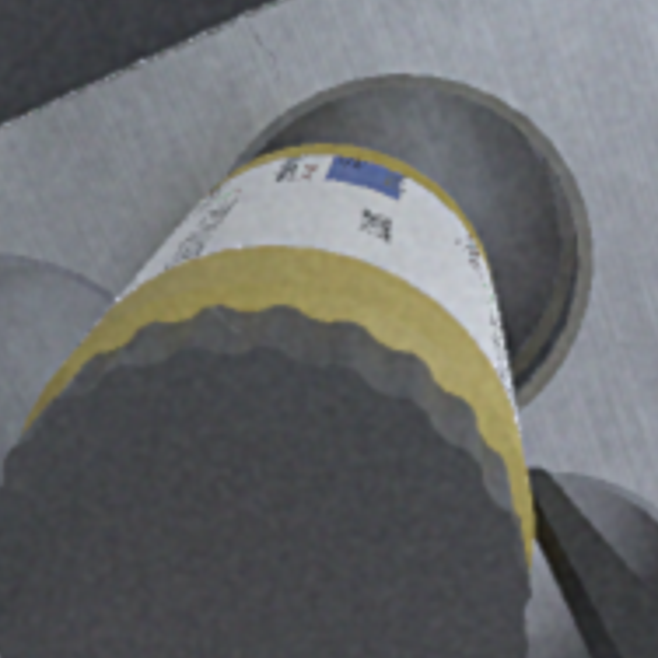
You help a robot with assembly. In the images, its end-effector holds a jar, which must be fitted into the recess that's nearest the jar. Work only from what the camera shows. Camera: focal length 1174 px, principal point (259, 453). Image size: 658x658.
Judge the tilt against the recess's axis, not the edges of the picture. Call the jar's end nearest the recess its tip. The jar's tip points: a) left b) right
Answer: b
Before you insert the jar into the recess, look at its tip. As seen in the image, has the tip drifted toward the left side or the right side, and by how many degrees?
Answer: The right side, 6 degrees
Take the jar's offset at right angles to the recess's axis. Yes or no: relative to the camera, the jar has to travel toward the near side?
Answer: Yes
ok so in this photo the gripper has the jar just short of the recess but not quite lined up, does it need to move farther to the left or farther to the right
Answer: farther to the right
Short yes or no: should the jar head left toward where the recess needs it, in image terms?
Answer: No
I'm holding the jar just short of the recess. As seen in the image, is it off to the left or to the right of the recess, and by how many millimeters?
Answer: To the left, 11.7 mm
